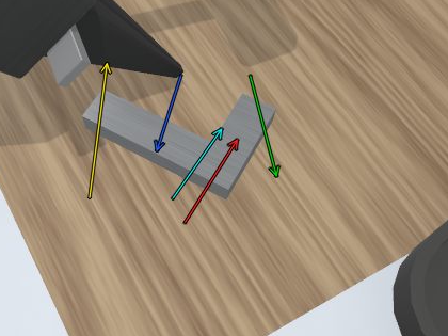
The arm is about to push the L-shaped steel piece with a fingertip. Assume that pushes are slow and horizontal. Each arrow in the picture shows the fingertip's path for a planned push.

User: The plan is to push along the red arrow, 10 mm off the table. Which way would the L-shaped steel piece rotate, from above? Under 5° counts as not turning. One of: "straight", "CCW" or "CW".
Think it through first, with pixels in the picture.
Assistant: The push goes from (184, 222) to (237, 140).
In the picture, it goes mostly up.
The center of mass is at (185, 139).
The push's line passes right of the center of mass.
Pushing up, right of the center of mass, turns it counterclockwise.
Answer: CCW
